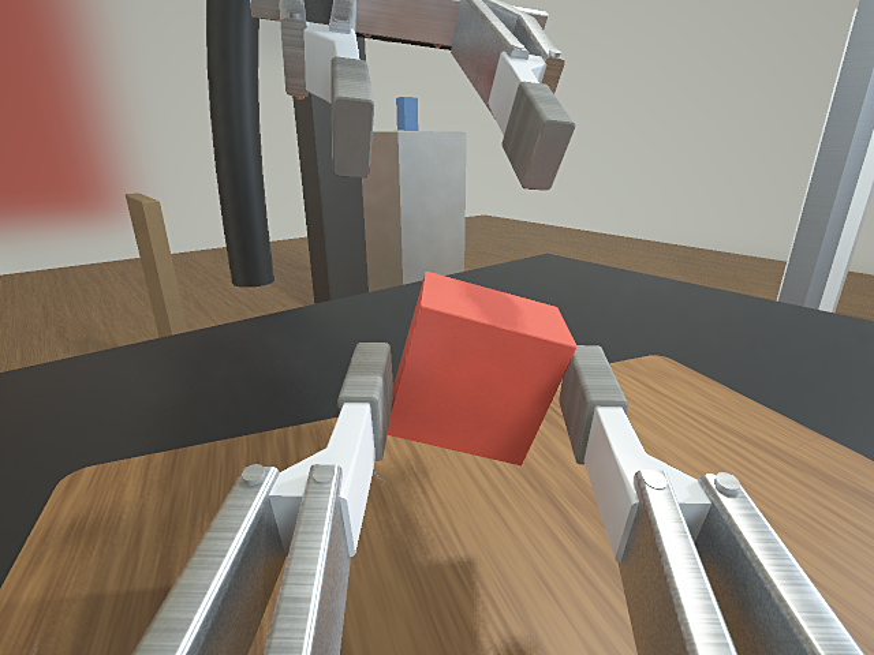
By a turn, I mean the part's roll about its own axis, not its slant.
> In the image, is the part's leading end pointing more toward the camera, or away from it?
Away

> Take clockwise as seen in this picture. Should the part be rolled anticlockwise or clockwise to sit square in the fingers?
Anticlockwise

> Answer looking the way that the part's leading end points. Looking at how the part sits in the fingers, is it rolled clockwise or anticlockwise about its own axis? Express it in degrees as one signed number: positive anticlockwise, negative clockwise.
-16
